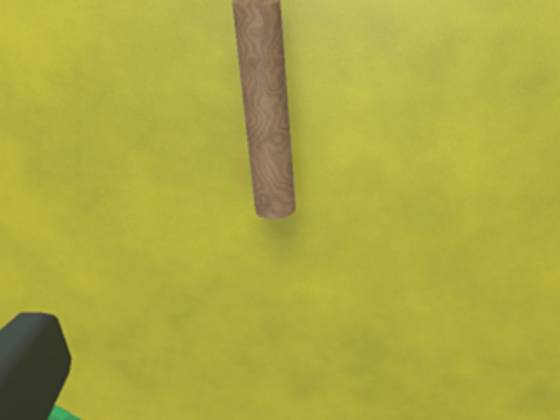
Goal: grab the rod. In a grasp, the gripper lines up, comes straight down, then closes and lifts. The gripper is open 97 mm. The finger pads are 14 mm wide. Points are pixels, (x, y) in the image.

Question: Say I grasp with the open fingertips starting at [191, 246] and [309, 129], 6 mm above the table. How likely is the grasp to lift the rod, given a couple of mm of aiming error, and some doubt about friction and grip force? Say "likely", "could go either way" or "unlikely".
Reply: could go either way
